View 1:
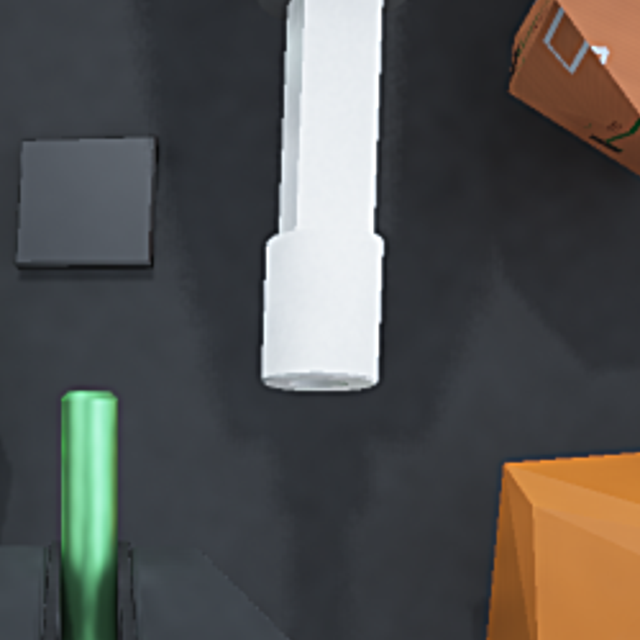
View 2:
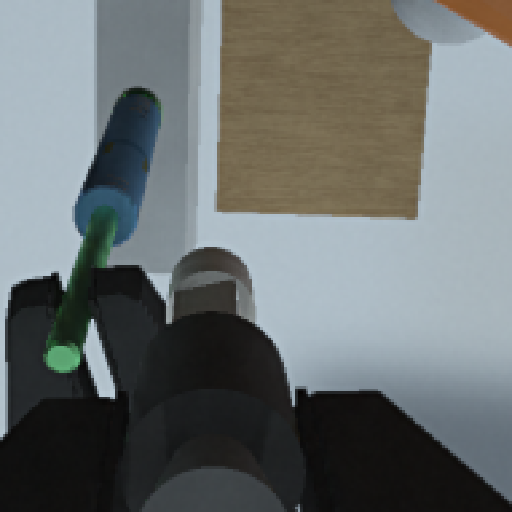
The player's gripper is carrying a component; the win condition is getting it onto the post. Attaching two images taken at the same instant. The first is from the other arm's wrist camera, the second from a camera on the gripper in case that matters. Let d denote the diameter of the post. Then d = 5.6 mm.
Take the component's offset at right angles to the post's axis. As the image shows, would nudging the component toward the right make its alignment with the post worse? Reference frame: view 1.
Yes
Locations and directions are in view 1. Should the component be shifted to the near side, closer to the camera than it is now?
Yes
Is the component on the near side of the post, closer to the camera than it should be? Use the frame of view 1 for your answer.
No
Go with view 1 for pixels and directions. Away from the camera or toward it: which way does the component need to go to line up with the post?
toward
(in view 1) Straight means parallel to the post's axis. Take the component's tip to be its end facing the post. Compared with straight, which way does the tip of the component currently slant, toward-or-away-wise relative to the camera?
Toward the camera
